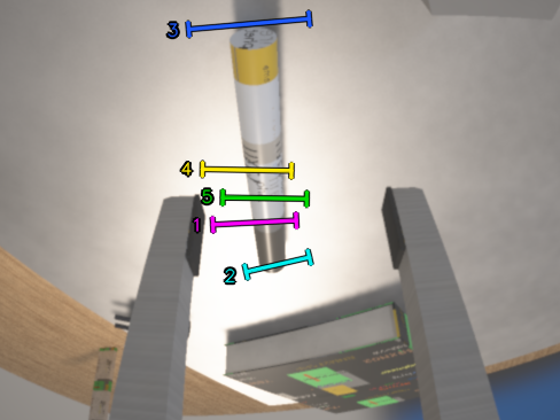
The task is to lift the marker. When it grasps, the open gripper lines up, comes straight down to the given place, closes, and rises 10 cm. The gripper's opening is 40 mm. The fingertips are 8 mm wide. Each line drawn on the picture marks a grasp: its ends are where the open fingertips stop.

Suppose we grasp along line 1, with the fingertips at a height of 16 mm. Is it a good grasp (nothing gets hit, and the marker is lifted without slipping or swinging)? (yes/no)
no
